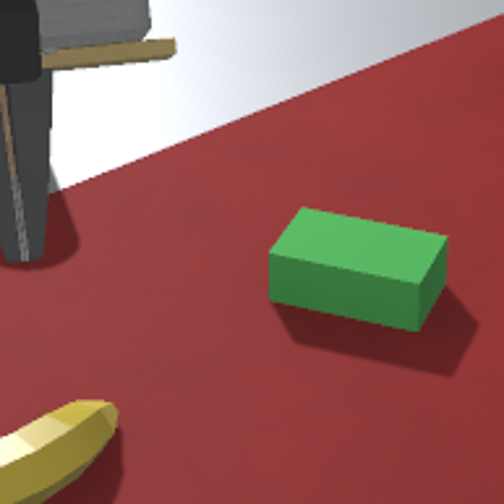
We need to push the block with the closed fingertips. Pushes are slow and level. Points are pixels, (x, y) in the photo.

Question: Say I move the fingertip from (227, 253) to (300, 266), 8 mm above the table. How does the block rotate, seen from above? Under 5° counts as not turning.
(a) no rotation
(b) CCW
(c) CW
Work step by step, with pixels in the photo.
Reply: In the photo, it goes mostly right.
The center of mass is at (358, 268). Projected to the push's height, it's at (358, 276).
The push's line passes through the center of mass.
Pushing right, through the center of mass, slides it with almost no turn.
Answer: a
